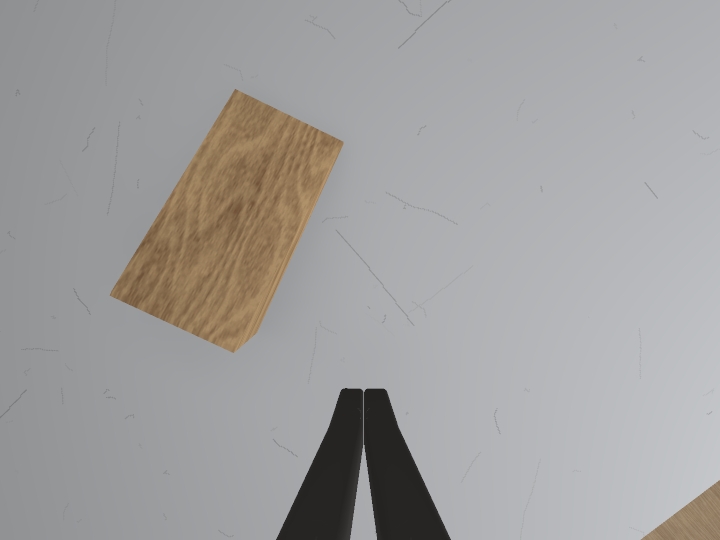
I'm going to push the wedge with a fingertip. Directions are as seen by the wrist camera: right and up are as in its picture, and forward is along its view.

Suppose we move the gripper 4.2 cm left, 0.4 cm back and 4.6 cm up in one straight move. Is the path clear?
No.
